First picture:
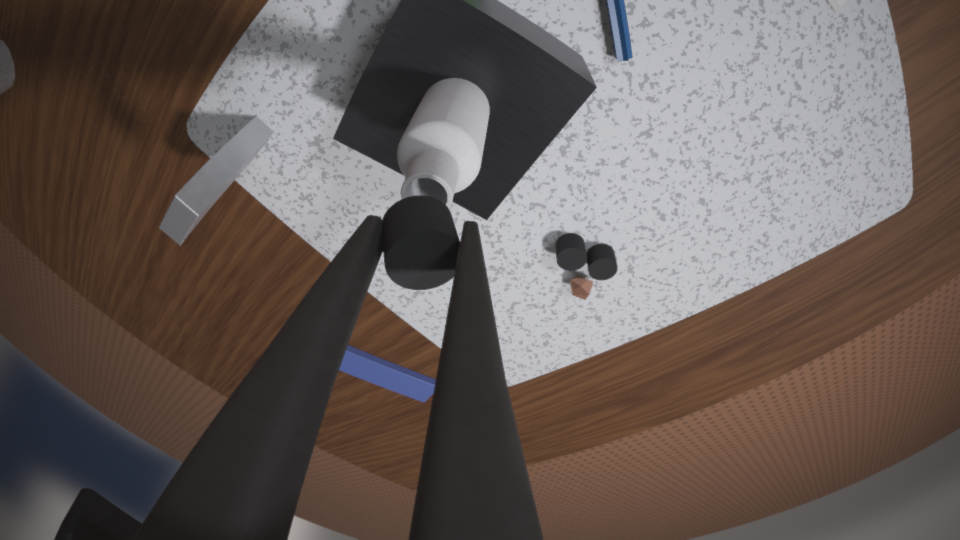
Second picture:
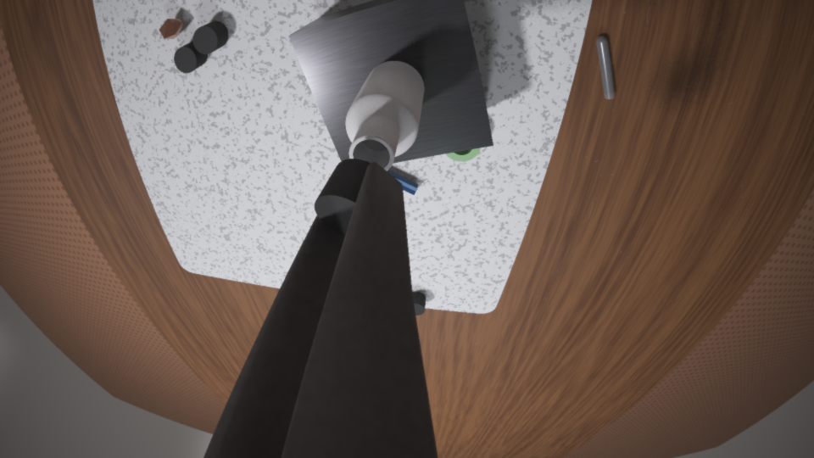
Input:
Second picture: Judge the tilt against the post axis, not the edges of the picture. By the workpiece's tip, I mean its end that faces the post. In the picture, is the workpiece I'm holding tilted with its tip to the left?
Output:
No
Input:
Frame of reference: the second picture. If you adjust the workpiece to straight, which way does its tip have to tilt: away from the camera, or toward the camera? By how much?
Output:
Away from the camera, 16 degrees
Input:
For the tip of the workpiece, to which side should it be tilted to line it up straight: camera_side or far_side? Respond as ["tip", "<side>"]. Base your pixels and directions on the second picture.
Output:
["tip", "far_side"]
